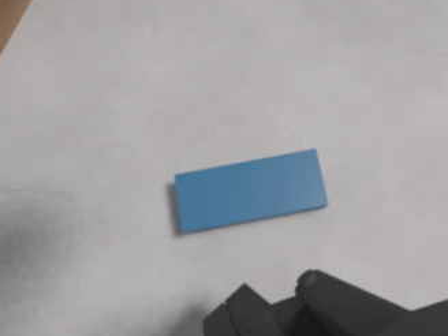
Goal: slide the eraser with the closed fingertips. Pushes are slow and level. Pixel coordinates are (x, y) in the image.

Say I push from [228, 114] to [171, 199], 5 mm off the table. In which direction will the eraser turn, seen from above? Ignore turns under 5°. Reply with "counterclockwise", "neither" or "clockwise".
counterclockwise
